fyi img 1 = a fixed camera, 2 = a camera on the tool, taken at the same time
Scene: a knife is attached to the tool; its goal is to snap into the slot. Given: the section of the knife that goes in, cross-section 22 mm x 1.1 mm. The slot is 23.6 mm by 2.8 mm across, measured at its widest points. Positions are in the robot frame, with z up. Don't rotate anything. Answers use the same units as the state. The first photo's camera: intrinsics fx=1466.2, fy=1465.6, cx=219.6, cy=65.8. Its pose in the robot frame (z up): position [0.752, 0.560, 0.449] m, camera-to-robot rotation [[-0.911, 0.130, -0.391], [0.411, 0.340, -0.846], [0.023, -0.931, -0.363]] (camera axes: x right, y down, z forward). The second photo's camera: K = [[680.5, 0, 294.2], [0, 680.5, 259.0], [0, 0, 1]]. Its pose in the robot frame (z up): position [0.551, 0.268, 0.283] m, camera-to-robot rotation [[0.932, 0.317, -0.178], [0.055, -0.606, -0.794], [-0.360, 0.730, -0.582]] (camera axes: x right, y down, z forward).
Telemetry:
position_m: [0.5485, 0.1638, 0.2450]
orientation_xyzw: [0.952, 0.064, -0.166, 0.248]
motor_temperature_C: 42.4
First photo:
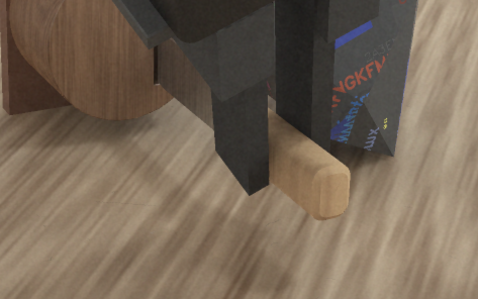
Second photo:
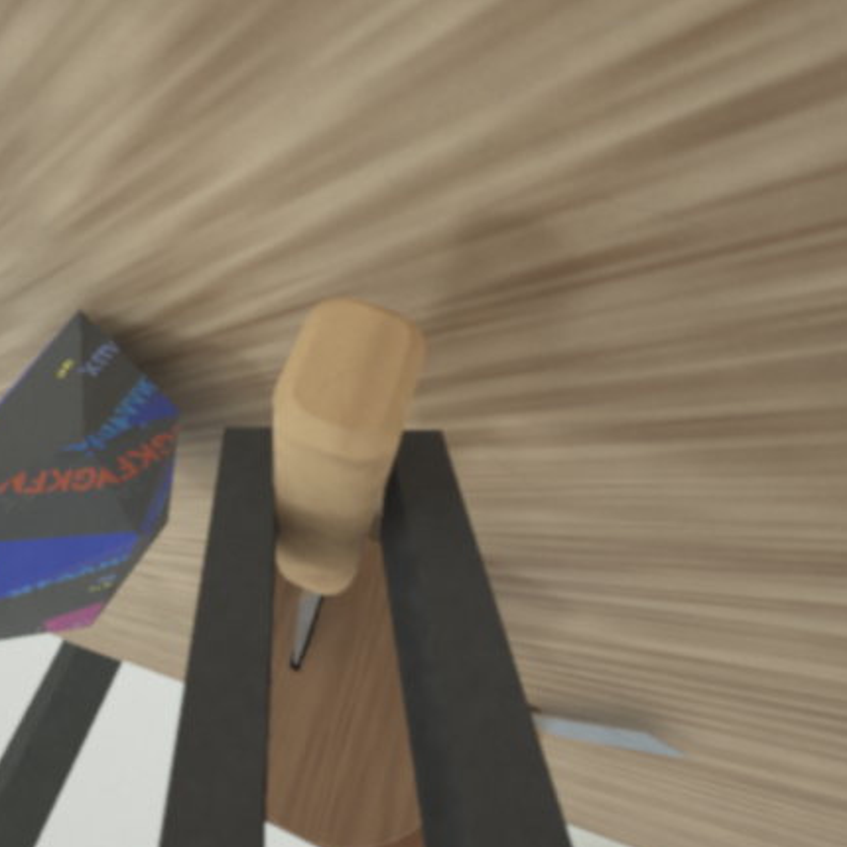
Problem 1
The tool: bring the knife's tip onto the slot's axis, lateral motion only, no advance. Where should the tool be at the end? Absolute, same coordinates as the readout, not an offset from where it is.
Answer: [0.5485, 0.1638, 0.2451]

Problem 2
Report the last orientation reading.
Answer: [0.952, 0.064, -0.166, 0.248]

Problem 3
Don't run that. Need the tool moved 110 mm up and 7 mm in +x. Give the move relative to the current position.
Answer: [0.0070, 0.0000, 0.1100]
